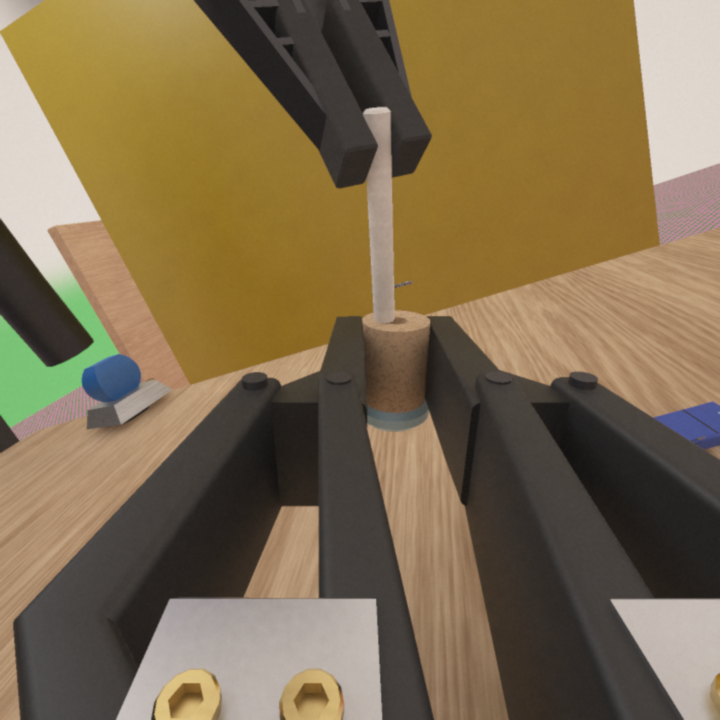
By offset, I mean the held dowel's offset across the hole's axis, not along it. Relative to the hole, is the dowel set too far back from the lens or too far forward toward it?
Too far forward toward the lens, 2 mm.

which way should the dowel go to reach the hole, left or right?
right

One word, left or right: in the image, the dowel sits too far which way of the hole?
left

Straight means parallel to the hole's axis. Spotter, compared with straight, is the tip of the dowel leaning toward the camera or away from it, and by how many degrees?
Away from the camera, 12°

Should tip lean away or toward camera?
toward

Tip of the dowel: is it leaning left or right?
Right.

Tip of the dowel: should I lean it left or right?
Left.

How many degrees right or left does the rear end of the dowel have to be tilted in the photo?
3° right.
